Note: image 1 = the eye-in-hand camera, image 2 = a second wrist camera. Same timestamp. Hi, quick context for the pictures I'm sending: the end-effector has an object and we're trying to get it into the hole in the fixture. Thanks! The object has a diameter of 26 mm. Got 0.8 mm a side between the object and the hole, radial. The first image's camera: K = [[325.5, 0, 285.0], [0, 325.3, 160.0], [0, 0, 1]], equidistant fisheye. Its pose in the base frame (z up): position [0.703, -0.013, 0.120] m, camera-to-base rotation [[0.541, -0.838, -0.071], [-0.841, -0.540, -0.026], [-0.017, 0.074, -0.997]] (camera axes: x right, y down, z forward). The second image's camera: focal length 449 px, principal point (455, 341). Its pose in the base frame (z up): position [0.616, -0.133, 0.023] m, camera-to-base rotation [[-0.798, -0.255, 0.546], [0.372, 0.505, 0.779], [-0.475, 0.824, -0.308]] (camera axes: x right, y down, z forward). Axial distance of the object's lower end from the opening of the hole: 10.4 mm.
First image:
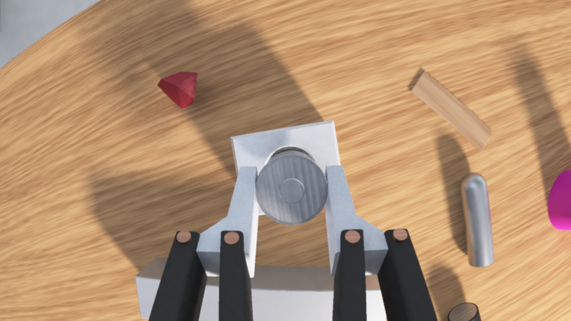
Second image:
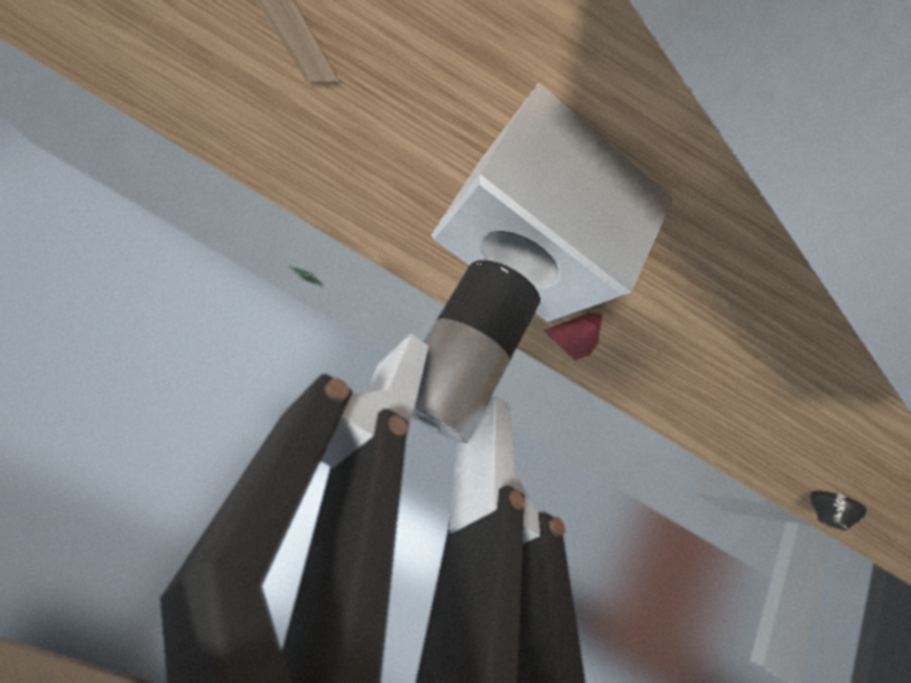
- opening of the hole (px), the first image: (290, 171)
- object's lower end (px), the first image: (291, 174)
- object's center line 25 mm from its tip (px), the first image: (291, 180)
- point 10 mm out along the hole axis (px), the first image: (290, 174)
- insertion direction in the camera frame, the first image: [0.02, -0.07, 1.00]
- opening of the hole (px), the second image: (518, 261)
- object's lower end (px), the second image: (503, 285)
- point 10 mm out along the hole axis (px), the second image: (505, 285)
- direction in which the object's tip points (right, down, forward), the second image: [0.47, -0.82, 0.31]
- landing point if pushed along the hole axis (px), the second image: (517, 260)
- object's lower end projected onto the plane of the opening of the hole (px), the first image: (291, 171)

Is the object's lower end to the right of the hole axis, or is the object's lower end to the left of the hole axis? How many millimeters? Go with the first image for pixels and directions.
0.4 mm right

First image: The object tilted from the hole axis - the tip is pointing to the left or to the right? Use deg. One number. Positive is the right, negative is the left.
0

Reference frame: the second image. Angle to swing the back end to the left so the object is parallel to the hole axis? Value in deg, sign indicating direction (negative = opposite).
0
